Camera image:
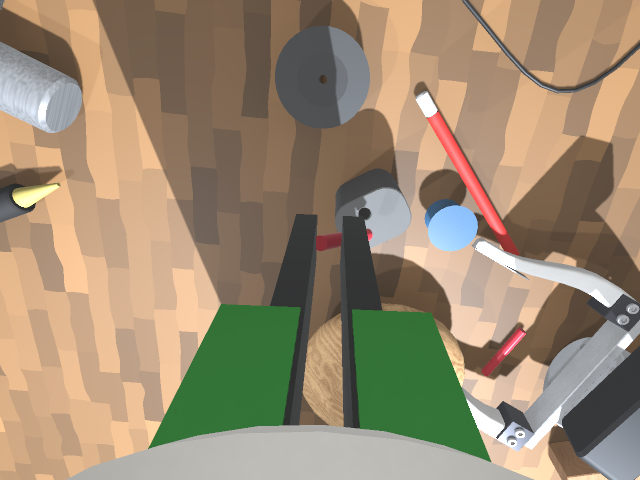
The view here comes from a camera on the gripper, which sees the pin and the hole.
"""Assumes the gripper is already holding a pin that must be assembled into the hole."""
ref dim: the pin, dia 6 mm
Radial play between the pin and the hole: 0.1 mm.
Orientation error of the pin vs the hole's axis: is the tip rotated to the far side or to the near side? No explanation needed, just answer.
far side

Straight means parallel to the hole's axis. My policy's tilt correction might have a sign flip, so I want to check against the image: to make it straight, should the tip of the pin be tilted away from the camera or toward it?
The tip should be tilted toward the camera.

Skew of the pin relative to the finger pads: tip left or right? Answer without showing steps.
right

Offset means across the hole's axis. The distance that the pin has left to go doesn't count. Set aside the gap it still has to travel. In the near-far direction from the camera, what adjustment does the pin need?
Move it nearer the camera.

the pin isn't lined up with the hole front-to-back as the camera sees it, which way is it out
back, away from the camera

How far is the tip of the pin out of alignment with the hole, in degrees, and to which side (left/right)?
24 degrees, right

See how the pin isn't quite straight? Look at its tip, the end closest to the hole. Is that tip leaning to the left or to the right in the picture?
Right

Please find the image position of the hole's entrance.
(364, 213)

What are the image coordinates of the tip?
(366, 234)

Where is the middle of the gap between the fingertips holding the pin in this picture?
(329, 239)

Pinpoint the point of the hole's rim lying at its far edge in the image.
(365, 219)

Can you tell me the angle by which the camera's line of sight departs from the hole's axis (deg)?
20°

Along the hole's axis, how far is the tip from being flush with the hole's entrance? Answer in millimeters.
12.3 mm

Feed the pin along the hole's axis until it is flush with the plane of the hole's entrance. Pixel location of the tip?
(365, 225)

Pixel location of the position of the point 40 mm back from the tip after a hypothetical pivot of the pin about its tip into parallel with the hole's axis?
(375, 275)
